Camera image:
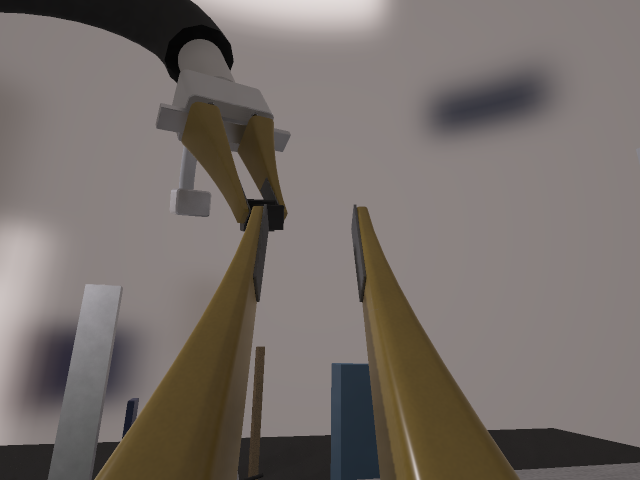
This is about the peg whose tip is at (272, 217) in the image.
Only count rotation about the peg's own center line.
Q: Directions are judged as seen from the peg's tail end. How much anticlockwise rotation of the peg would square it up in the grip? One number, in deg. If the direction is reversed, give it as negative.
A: 3
